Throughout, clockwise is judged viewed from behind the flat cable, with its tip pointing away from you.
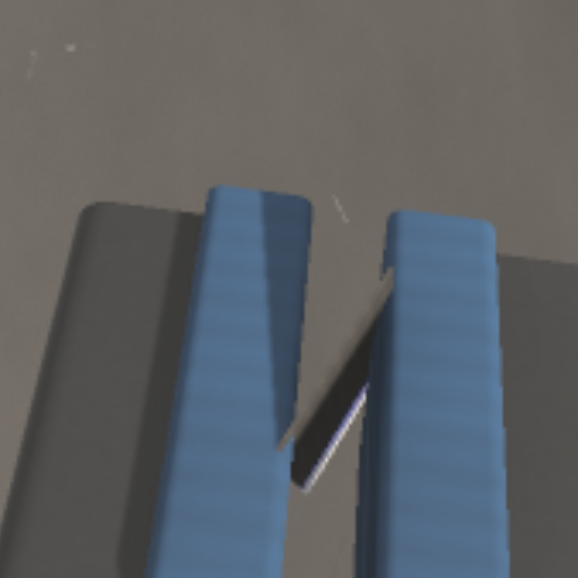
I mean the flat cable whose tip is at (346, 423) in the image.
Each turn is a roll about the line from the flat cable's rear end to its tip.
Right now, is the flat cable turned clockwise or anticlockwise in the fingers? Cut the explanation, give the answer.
clockwise
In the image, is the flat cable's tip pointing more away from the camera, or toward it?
away
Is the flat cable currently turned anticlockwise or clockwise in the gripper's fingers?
clockwise
